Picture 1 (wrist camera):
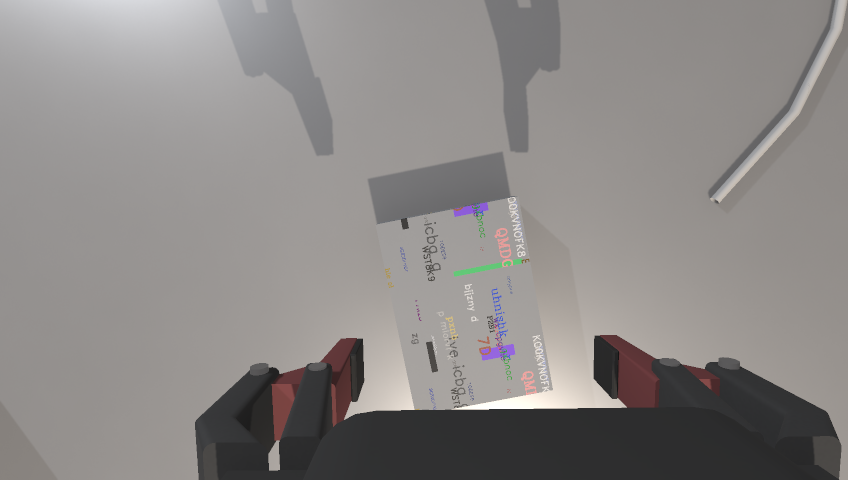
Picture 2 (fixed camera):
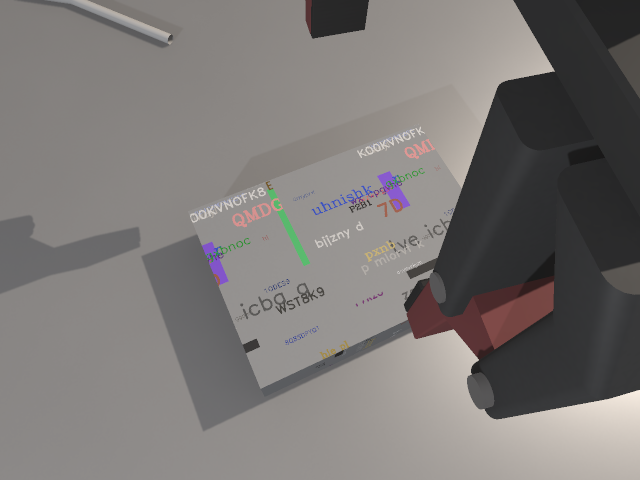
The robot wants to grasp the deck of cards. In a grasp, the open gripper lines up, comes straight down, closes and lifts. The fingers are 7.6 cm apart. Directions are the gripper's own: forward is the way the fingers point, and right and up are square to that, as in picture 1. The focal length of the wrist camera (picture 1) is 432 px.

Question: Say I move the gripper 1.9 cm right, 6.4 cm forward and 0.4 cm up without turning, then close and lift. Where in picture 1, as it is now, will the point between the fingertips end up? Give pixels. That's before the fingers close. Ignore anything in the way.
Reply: (501, 301)

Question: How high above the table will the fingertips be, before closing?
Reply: 0.5 cm

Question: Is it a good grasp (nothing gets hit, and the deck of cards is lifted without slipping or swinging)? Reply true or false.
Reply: false
